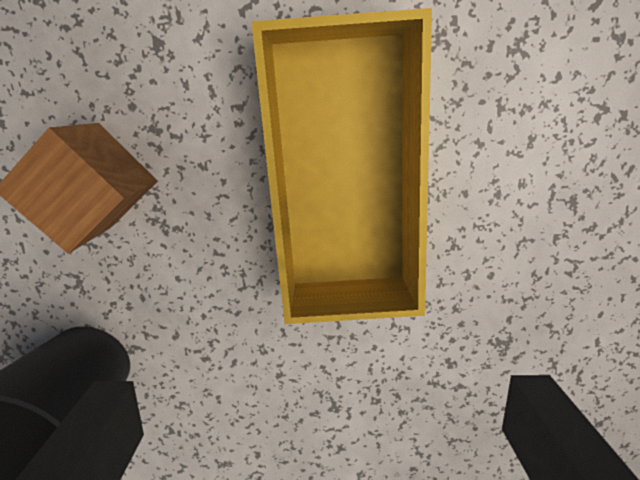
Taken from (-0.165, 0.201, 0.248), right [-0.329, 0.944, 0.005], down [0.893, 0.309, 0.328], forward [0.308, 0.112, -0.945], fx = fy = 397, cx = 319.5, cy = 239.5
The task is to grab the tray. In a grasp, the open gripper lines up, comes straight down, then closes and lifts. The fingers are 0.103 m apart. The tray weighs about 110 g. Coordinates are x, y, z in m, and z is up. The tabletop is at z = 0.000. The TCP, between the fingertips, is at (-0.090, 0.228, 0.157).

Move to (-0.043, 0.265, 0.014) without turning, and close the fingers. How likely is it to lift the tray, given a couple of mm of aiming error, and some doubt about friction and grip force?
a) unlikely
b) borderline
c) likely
a
